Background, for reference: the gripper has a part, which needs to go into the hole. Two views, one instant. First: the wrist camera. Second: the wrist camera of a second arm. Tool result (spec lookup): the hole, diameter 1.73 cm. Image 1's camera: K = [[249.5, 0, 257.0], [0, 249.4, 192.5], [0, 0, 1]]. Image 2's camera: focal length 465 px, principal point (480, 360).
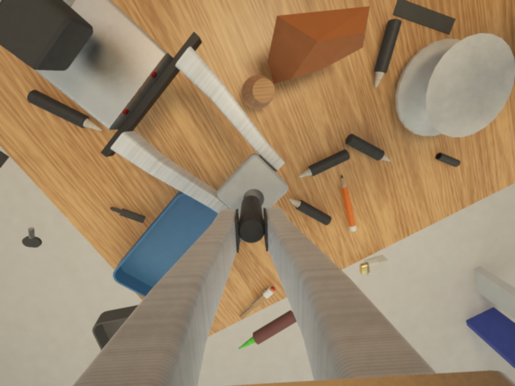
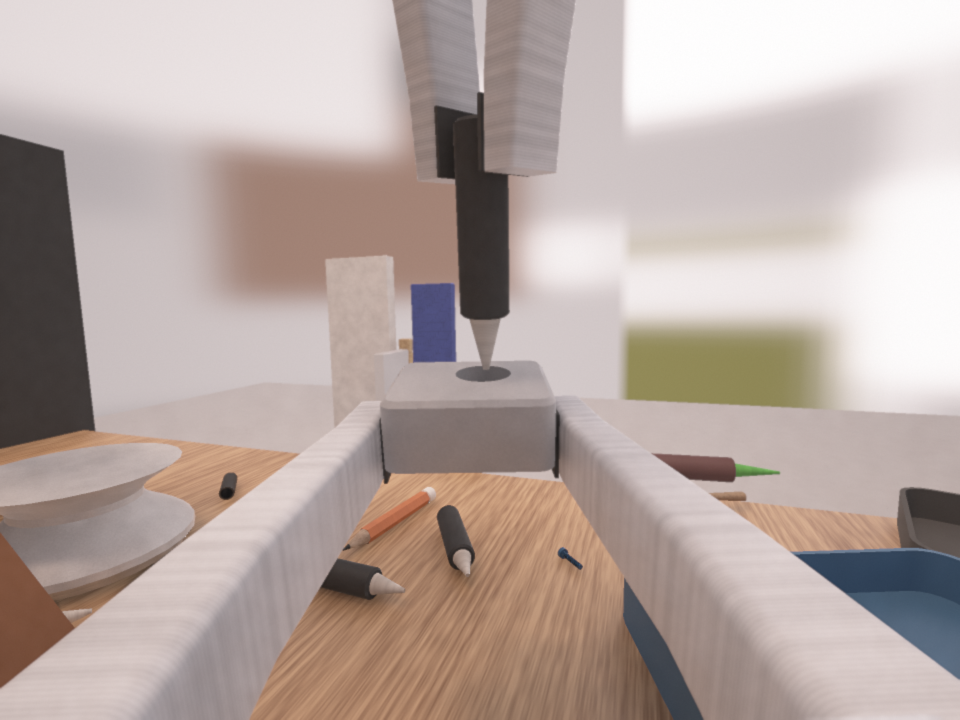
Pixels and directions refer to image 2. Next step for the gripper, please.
It's lined up and straight, so push it straight in.
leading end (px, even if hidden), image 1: (251, 199)
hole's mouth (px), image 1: (253, 199)
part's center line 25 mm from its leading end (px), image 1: (251, 207)
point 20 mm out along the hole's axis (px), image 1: (254, 206)
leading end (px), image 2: (486, 368)
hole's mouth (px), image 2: (483, 373)
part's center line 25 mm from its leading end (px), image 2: (484, 286)
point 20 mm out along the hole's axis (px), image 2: (481, 309)
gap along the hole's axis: 2 mm
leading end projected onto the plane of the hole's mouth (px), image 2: (486, 374)
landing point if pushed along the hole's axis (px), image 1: (251, 198)
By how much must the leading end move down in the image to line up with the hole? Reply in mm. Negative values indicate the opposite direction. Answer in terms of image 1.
1
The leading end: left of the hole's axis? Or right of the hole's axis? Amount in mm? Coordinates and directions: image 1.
2 mm left
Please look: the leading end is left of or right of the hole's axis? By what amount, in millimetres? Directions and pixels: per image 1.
2 mm left
